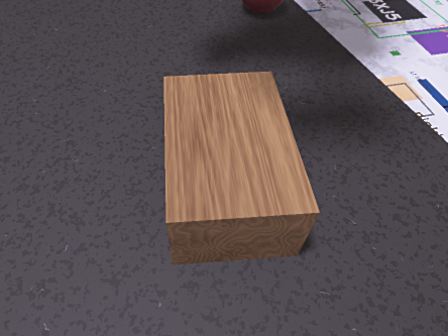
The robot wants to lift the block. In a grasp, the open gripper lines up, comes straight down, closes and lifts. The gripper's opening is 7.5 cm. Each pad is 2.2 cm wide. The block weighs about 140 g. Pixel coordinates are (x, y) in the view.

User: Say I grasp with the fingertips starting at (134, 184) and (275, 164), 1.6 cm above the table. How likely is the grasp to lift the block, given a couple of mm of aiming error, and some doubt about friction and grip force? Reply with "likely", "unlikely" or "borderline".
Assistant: unlikely
